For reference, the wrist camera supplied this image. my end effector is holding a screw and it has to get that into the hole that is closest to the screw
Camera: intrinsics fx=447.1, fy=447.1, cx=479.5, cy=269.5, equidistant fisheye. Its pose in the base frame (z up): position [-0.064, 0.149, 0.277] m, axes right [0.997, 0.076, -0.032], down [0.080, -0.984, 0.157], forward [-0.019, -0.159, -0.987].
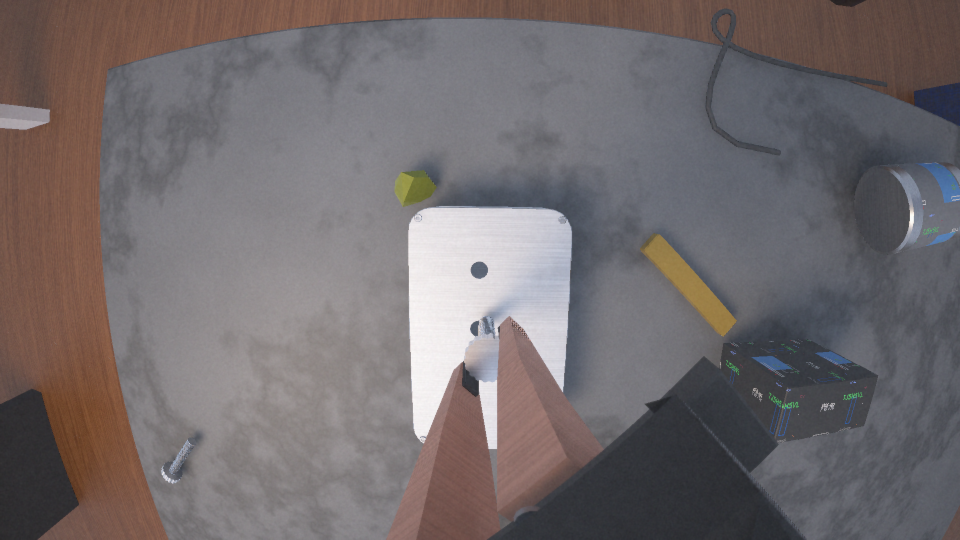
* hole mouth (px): (478,328)
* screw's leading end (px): (486,322)
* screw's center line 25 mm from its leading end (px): (487,337)
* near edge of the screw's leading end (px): (487,315)
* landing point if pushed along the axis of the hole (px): (486,321)
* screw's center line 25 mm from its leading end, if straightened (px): (485,337)
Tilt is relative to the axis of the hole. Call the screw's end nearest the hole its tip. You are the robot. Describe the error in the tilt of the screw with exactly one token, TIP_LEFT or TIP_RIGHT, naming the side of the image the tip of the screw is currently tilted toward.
TIP_LEFT
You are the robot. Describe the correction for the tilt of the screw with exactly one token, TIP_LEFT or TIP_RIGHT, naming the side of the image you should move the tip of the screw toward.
TIP_RIGHT
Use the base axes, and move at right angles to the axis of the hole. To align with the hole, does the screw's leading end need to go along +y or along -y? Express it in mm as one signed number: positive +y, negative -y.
-4.6
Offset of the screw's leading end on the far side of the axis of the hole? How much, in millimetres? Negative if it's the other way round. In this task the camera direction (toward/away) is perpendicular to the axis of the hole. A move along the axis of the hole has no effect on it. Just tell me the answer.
-4.6
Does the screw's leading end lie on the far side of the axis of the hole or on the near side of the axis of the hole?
near side
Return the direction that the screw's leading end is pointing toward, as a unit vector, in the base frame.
[-0.03, -0.01, -1.00]
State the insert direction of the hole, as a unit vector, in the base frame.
[0.00, 0.00, -1.00]
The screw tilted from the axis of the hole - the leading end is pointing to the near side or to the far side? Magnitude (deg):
0.5° to the far side
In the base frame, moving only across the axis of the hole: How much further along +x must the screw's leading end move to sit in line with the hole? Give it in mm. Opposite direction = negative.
-3.8
